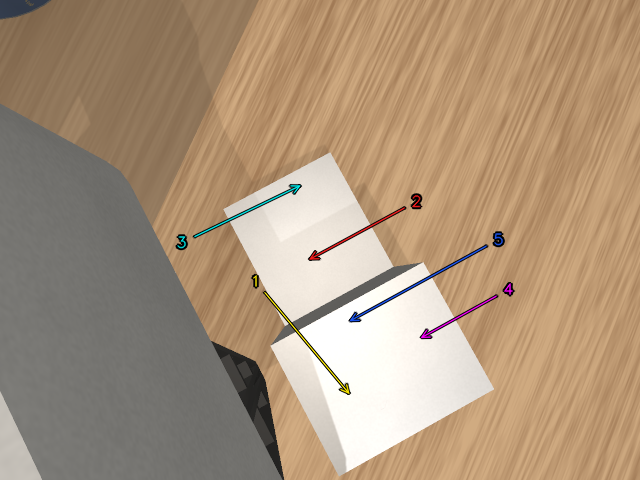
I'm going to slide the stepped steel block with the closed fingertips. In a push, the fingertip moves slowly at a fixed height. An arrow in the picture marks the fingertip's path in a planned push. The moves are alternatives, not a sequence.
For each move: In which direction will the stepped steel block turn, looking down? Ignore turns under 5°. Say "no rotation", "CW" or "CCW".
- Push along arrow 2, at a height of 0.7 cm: CCW
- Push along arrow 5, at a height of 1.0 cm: no rotation
